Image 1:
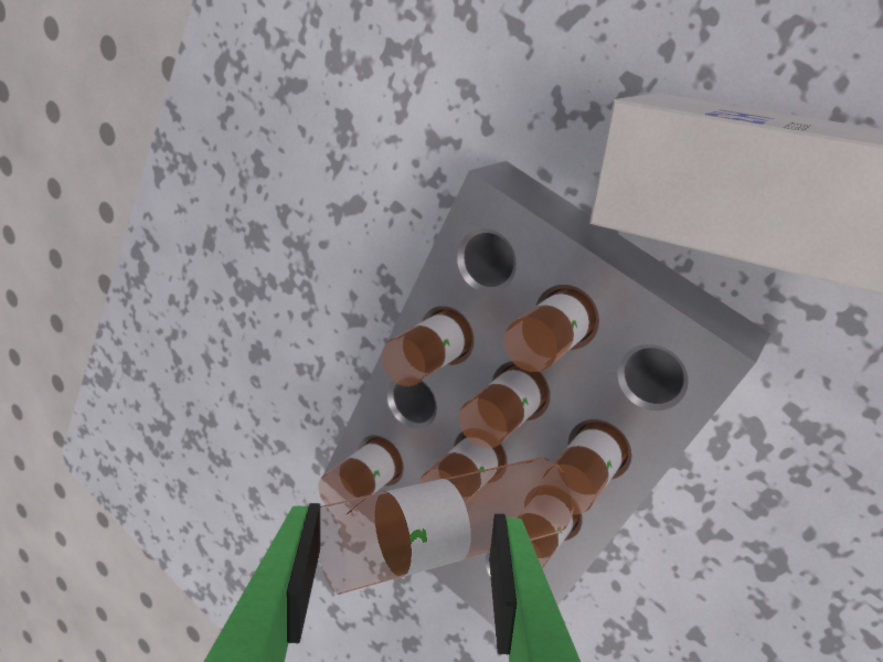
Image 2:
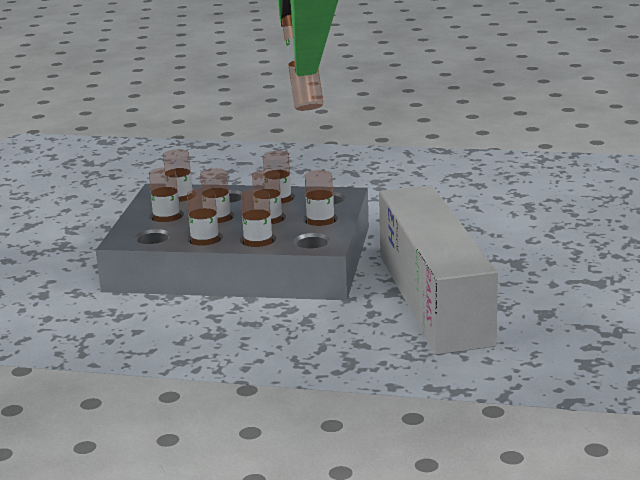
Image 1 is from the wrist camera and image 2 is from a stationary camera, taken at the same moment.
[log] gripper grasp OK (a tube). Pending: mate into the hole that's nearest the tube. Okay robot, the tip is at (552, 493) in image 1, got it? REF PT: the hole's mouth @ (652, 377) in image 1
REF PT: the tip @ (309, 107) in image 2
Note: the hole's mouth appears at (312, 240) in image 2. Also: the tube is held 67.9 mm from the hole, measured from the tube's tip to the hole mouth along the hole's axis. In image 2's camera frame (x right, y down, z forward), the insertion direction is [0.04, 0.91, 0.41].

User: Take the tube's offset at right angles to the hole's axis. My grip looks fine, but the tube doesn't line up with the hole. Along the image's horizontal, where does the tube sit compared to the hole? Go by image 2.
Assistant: To the right of it.
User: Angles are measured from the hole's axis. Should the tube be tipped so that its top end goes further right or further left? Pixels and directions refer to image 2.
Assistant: right
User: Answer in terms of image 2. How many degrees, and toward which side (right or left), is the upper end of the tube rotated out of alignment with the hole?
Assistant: 5° to the left
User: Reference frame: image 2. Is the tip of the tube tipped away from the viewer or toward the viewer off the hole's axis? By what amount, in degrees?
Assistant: Toward, 31 degrees
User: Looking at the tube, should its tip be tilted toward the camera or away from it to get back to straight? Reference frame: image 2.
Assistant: away
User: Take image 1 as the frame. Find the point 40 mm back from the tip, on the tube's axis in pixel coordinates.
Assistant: (348, 545)
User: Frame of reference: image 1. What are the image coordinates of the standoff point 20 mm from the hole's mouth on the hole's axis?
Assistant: (628, 406)
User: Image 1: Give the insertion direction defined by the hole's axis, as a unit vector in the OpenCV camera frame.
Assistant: [0.50, -0.29, 0.82]
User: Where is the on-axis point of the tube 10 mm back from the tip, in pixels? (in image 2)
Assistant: (306, 86)
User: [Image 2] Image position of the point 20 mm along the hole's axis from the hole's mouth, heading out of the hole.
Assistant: (310, 202)
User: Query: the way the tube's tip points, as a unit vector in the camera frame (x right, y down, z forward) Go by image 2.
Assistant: [0.14, 0.98, -0.12]
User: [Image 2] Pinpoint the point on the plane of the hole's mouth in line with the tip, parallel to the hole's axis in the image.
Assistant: (315, 239)
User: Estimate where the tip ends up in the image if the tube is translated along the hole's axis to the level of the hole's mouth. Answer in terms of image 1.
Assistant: (652, 370)
